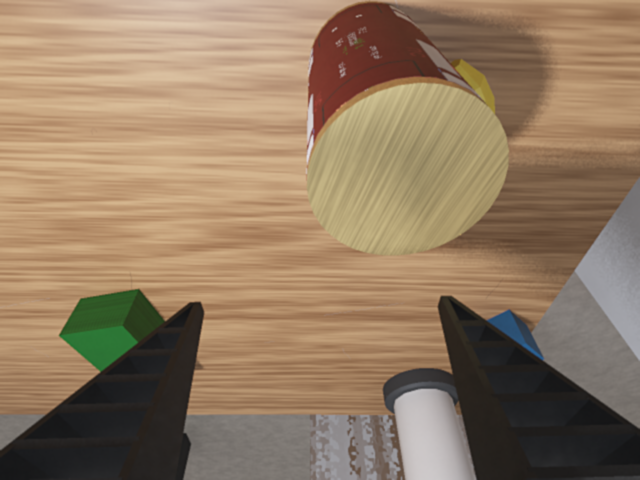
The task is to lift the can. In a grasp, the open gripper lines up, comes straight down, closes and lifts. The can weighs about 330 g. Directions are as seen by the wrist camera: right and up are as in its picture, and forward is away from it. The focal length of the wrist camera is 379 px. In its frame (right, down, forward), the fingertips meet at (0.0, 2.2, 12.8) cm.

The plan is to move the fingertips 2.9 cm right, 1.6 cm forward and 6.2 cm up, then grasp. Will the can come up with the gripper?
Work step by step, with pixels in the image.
Open fingertips: (291, 136) and (501, 131)
Their height above the table: 9.4 cm
Way in: clear.
The fingers overlap it by 2.8 cm from their tips.
Width at the pads: 6.5 cm
Once gripped, the pads press on it head-on.
Weight: about 330 g
Center of mass: (380, 110), 0.4 cm horizontally from the middle of where it's gripped
The pads can hold that.
Answer: Yes
